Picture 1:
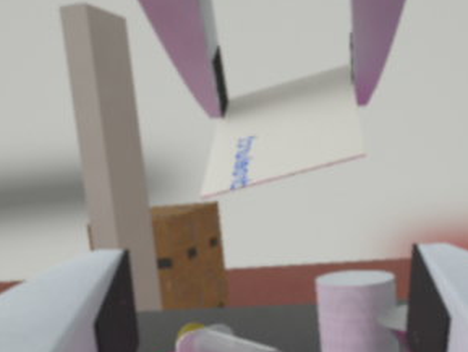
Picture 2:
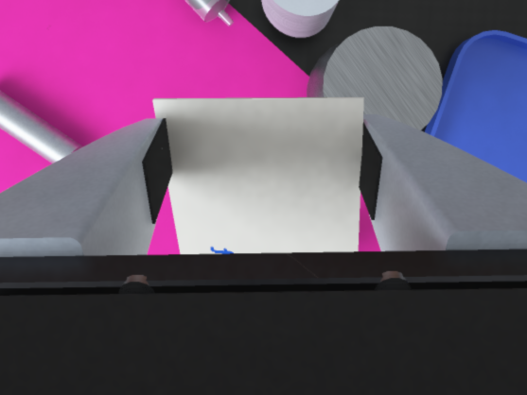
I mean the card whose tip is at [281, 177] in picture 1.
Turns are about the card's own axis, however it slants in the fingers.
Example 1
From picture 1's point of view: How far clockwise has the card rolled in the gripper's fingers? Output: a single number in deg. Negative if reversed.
-10.3
